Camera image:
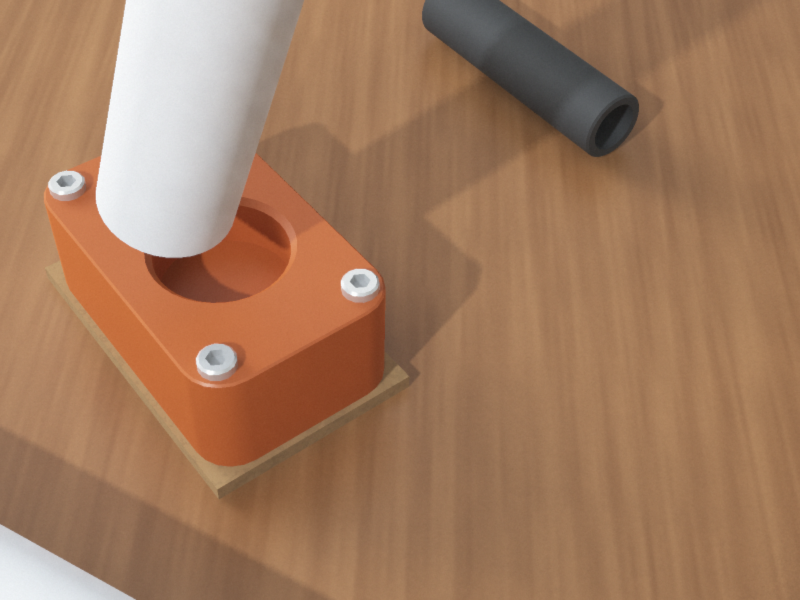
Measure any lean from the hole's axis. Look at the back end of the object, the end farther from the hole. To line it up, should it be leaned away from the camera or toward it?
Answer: Away
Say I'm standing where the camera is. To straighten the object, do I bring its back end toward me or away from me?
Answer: Away
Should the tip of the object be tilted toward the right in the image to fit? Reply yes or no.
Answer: yes
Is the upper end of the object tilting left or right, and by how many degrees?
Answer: Right, 14 degrees
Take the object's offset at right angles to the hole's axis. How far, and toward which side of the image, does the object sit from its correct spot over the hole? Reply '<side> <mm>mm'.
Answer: left 8.2mm
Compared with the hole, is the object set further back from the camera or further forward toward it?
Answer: Further forward
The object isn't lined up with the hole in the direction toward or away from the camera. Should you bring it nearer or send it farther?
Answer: Farther
